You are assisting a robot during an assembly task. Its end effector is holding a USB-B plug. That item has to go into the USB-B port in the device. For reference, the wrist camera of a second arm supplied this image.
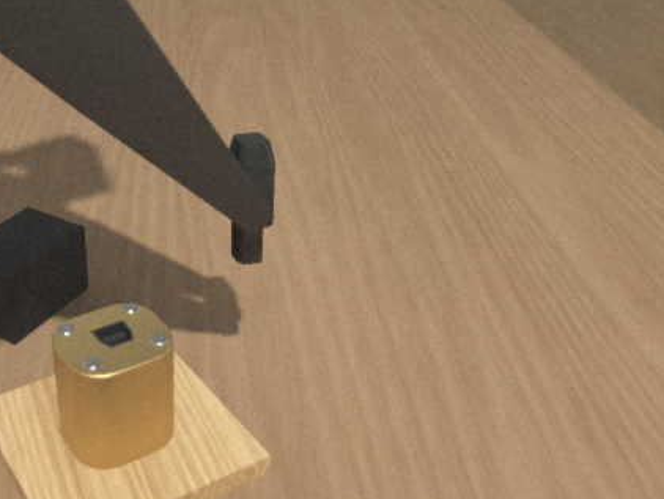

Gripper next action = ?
Tilt the USB-B plug's rear end 7 degrees toward the camera, pivoting on its tip. Roll it 16 degrees counterclockwise, as seen from its rear end. Move the USB-B plug 37.2 mm left and 24.4 mm toward the camera. Then slide it straight in.
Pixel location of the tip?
[248, 258]
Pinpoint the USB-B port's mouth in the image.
[114, 334]
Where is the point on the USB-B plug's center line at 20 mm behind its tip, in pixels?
[249, 194]
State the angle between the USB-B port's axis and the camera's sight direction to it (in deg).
52 degrees
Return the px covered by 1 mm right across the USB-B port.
3.7
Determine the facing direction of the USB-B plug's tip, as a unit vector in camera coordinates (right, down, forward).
[0.03, 0.90, 0.42]
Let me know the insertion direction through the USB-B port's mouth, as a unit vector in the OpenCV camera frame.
[0.02, 0.85, 0.53]
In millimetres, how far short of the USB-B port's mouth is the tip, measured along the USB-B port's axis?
9.2 mm
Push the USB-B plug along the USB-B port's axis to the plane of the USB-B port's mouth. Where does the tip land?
[246, 285]
